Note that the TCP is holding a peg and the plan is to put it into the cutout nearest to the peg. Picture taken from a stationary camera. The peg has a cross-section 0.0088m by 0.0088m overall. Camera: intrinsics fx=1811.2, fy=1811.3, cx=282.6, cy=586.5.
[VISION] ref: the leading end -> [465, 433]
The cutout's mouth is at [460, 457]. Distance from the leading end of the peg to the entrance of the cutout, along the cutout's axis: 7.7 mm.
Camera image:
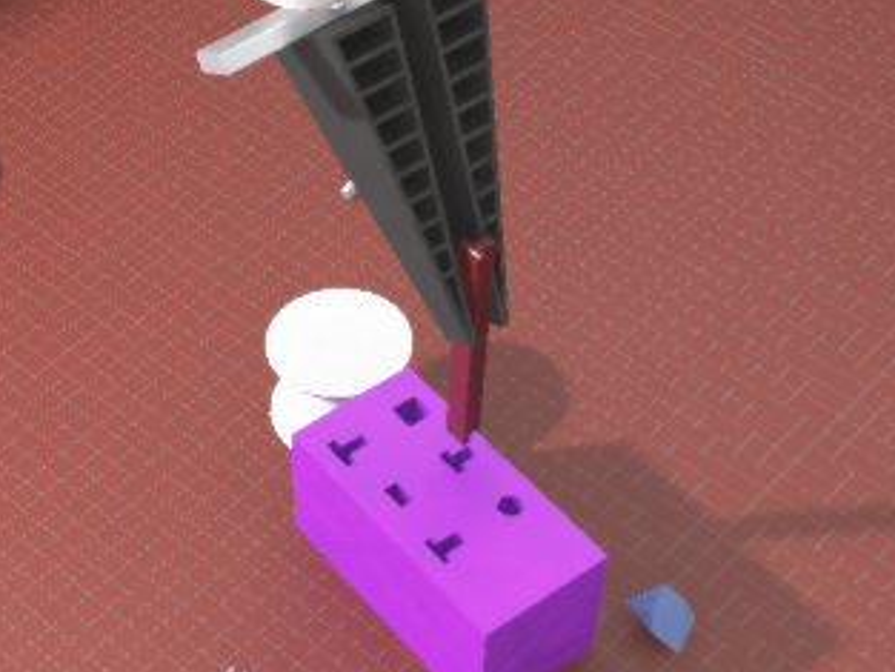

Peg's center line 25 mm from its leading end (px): [469, 377]
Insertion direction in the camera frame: [0.05, 0.58, 0.81]
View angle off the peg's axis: 43°
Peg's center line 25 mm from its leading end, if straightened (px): [467, 380]
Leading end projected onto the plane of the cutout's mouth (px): [464, 449]

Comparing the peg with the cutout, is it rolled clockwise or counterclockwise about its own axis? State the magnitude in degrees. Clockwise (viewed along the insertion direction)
Unclear from this view: somewhere between 10° clockwise and 21° counterclockwise. A closer look or another angle would help.

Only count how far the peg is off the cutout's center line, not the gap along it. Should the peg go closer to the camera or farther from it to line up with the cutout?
Closer

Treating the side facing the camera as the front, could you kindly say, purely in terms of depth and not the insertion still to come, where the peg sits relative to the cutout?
Behind it

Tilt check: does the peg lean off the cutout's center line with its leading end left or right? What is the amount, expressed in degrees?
1° left

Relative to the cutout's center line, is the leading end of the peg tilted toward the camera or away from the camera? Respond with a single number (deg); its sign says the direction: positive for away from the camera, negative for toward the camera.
-2

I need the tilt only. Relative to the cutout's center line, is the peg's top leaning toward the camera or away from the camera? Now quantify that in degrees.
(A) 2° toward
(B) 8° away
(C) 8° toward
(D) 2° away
D

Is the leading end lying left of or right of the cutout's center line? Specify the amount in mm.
1.1 mm right
